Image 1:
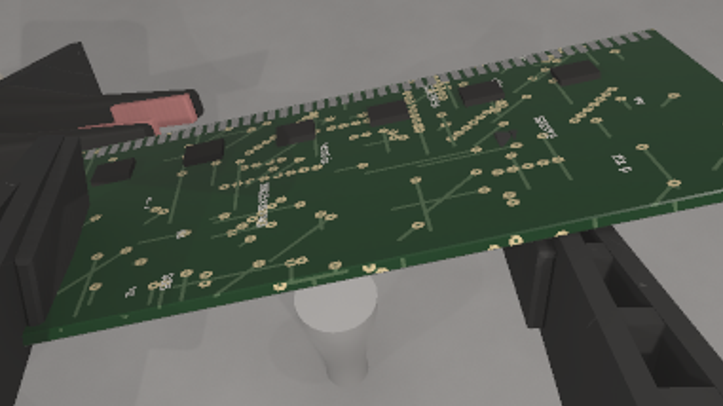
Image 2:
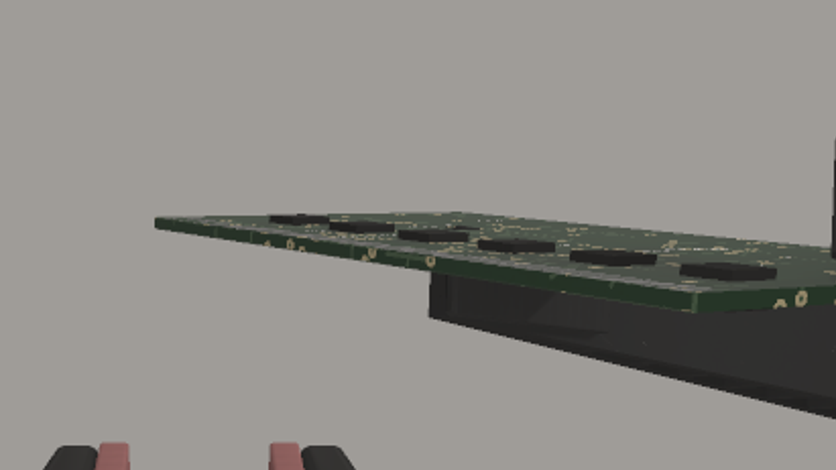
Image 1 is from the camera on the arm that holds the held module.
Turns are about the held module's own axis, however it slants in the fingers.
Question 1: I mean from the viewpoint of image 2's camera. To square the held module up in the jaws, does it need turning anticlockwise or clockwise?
Anticlockwise
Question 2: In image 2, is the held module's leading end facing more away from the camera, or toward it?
Toward
